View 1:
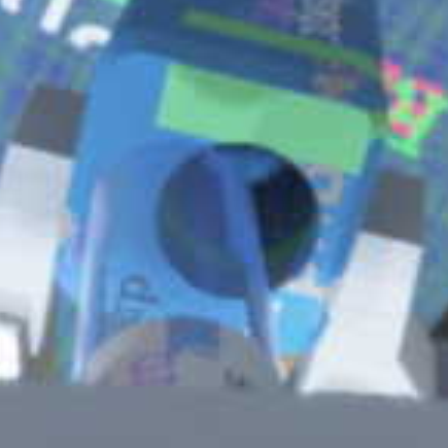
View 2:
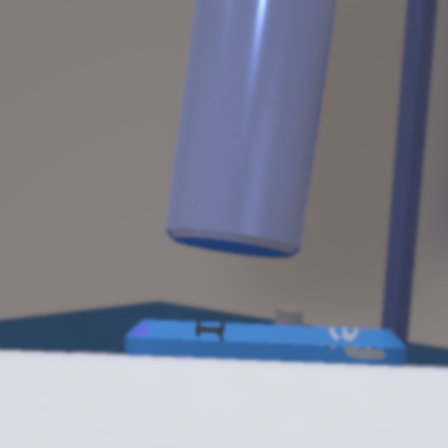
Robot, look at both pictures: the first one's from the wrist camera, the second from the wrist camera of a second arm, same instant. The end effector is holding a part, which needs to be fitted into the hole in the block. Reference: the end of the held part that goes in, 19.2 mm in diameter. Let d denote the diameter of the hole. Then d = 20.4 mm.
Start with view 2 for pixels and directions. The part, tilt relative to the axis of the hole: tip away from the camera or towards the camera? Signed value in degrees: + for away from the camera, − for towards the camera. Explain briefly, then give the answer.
Tip at (232, 247)
30 mm back along its center line: (262, 31)
If it were straight, that would be at (240, 28)
The difference has a component of 1.6 px away from the camera
At about 2.35 px/mm, that's 1.6 / 2.35 = 0.7 mm
Its rear end leans asin(0.7 / 30) = 1° that way, so its tip points towards the camera
Answer: -1

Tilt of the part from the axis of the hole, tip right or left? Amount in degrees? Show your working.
Tip at (232, 247)
30 mm back along its center line: (262, 31)
If it were straight, that would be at (240, 28)
The difference has a component of 21.2 px right
At about 7.2 px/mm, that's 21.2 / 7.2 = 2.9 mm
Its rear end leans asin(2.9 / 30) = 6° that way, so its tip points left
Answer: 6° left

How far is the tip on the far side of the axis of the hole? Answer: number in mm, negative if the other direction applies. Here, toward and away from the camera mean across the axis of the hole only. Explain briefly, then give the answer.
View 2: tip at (232, 247), hole at (285, 325)
View 1: tip at (171, 216), hole at (237, 222)
Let g be the gap along the axis, d the offset away from view 2's camera, and s the offset to the right in view 2
s ≈ -8.1 mm
In view 2 it looks 10.7 mm out along the axis: 1.0 g = 10.7
In view 1 it looks 0.4 mm out along the axis: 0.34 g - 0.93 d + 0.14 s = 0.4
Solving: g = 10.7 mm, d = 2.3 mm
Answer: 2.3
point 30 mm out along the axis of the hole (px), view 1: (222, 318)
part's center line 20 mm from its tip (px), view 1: (174, 281)
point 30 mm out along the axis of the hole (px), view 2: (296, 105)
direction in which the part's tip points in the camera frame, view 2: [-0.14, 0.99, 0.08]
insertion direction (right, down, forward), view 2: [-0.04, 0.99, 0.10]
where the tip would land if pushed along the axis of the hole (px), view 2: (228, 323)
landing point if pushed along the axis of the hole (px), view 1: (179, 187)

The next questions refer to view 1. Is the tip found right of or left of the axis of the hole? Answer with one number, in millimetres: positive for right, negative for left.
-7.8
